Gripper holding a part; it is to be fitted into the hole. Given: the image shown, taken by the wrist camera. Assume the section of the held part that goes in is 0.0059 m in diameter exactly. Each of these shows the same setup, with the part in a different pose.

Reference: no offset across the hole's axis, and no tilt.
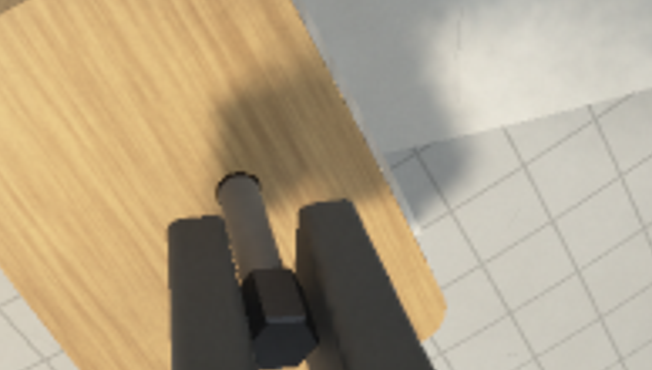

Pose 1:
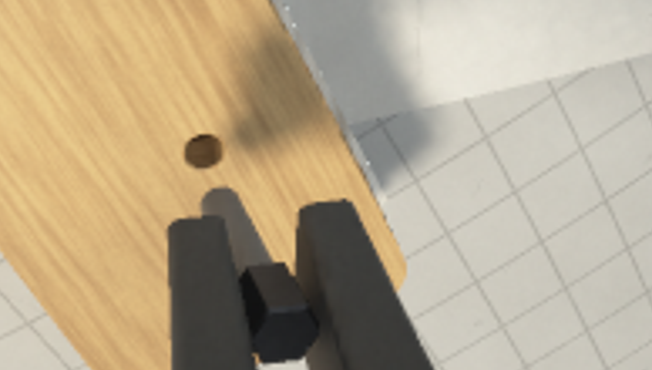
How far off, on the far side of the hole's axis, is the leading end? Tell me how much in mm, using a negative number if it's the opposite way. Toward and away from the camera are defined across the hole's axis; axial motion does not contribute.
1
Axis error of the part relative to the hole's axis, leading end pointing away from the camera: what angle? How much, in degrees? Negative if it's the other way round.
3.6
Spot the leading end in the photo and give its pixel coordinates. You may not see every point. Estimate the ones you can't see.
[219, 203]
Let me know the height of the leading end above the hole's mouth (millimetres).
12

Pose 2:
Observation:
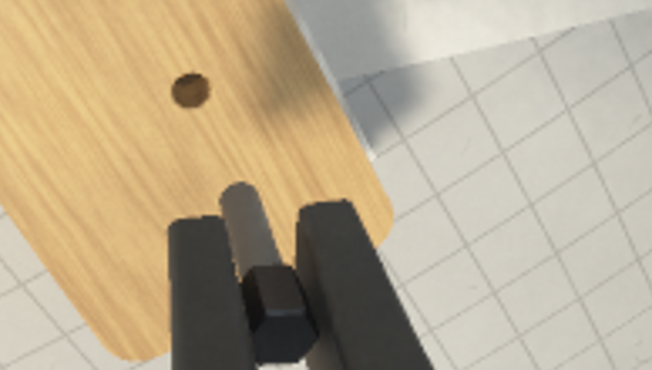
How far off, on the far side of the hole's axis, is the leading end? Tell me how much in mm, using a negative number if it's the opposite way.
9
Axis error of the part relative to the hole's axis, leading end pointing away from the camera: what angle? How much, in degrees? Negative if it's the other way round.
1.5
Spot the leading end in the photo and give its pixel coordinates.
[238, 198]
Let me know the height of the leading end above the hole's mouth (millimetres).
20

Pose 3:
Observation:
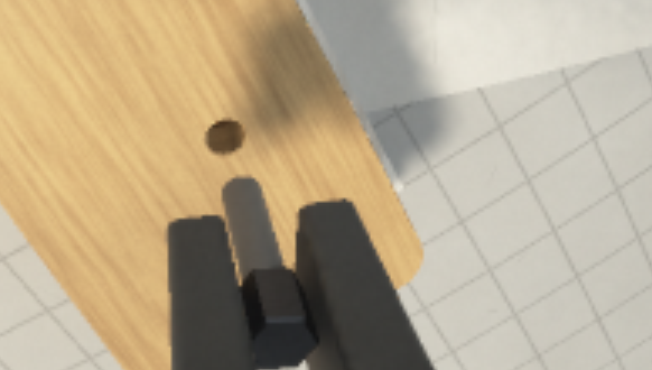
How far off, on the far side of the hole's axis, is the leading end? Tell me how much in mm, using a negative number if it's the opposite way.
0
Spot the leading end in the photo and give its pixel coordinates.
[241, 191]
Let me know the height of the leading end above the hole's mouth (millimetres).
15

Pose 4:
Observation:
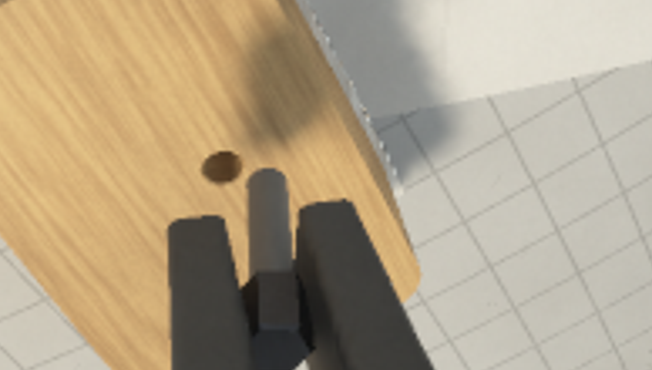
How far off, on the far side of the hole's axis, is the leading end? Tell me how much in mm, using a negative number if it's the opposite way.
-3
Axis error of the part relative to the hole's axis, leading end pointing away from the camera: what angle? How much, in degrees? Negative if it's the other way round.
3.8
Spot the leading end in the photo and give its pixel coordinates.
[266, 182]
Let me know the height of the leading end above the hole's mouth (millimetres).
9

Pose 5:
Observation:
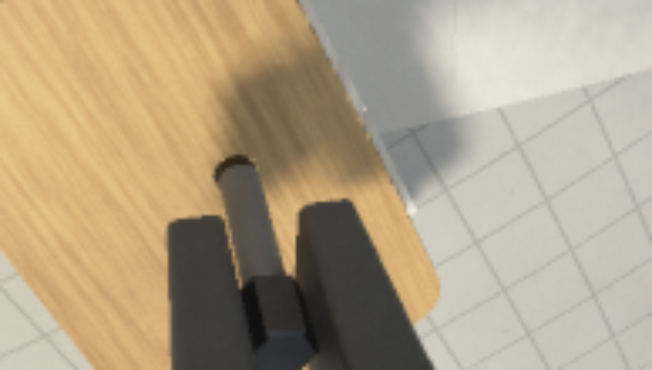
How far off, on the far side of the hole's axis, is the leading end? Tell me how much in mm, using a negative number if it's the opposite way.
-1
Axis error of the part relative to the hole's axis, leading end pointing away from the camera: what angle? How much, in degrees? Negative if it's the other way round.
-4.8
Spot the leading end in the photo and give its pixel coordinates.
[239, 178]
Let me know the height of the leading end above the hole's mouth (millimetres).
3
